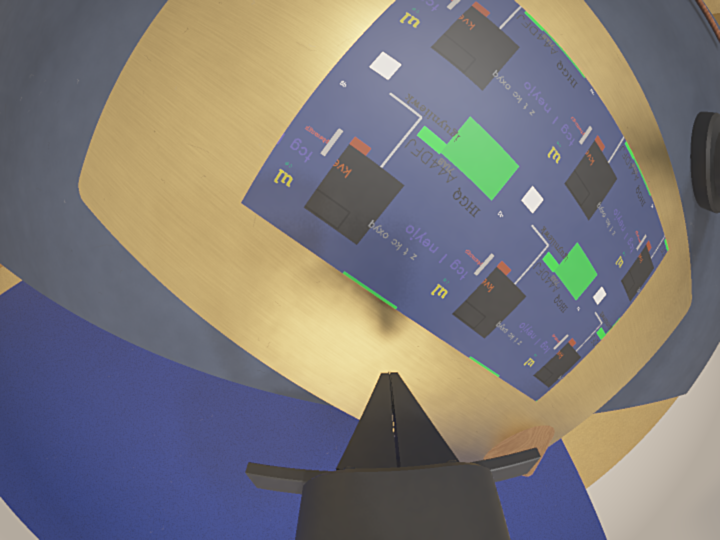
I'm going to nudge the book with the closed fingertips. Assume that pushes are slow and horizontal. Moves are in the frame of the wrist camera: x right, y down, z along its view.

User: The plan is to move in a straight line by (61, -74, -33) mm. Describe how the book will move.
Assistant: It slides along with almost no turn.

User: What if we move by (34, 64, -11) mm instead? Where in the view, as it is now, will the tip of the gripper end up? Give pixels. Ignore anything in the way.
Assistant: (442, 471)

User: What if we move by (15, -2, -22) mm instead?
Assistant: (425, 387)

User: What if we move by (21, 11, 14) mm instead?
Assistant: (420, 382)
